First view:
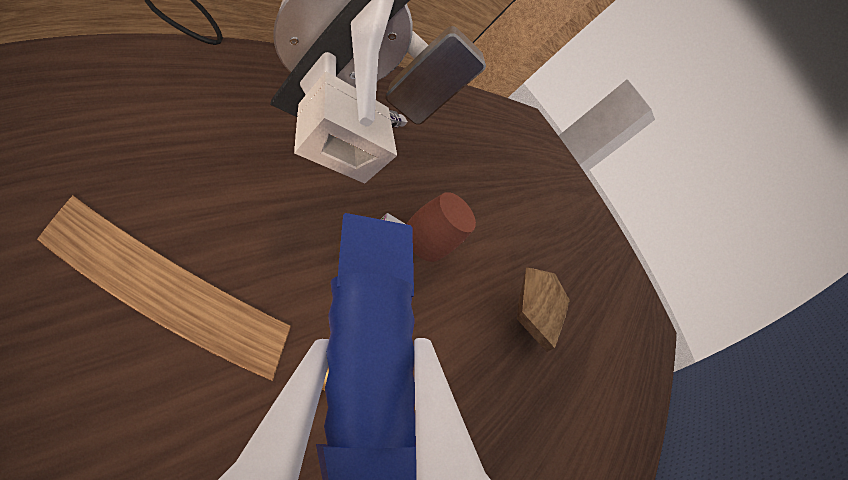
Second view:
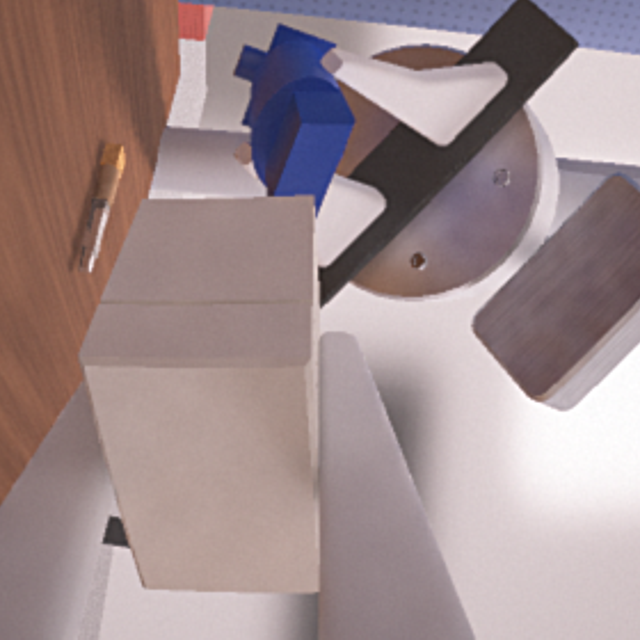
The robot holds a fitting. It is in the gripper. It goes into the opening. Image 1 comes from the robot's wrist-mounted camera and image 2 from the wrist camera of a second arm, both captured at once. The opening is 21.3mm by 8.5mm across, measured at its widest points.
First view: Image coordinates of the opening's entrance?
[346, 153]
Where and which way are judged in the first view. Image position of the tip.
[374, 225]
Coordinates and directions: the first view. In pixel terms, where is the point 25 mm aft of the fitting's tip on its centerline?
[372, 305]
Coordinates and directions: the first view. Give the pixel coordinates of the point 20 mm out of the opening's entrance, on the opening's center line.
[349, 196]
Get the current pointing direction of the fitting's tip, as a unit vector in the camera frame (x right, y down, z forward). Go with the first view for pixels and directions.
[-0.04, -0.87, 0.50]
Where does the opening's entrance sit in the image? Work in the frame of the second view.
[239, 316]
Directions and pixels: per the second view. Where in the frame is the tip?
[308, 173]
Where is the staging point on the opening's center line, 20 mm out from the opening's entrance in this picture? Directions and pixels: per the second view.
[251, 236]
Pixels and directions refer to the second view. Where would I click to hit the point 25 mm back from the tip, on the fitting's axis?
[298, 129]
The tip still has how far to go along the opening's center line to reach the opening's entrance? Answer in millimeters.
35 mm
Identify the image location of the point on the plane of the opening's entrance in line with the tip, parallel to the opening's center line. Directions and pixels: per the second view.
[304, 299]
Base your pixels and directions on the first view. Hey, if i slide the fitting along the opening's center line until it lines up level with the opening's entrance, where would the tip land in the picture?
[365, 143]
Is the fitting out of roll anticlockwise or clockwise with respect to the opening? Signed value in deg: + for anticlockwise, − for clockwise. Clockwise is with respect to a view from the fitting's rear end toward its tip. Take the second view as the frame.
23
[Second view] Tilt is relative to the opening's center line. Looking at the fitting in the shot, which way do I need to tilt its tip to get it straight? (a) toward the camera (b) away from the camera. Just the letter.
b
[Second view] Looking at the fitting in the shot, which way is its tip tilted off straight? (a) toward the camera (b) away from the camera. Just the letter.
a
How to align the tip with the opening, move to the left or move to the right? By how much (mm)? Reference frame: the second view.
left, 8 mm
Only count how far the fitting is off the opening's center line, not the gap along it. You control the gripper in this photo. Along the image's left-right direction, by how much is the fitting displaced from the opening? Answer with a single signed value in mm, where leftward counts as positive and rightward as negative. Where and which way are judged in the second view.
-8 mm
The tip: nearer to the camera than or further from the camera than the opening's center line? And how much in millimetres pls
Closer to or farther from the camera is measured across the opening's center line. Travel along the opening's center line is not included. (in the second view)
nearer, 3 mm
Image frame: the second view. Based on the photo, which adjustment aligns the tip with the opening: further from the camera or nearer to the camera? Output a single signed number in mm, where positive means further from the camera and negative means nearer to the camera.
3
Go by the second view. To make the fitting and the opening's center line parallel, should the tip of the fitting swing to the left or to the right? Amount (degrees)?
left, 5 degrees
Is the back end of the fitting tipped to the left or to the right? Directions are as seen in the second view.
left
